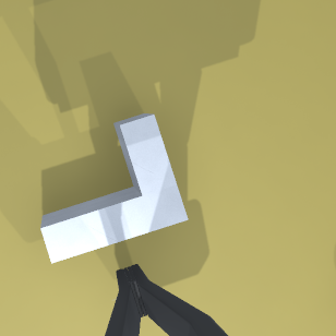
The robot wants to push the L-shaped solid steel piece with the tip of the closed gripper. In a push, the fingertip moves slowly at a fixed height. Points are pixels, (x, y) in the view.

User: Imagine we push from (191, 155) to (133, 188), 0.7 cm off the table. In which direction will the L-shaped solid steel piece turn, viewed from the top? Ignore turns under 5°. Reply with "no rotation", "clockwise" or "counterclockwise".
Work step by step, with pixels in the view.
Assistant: In the view, it goes mostly left.
The center of mass is at (122, 195).
The push's line passes through the center of mass.
Pushing left, through the center of mass, slides it with almost no turn.
Answer: no rotation
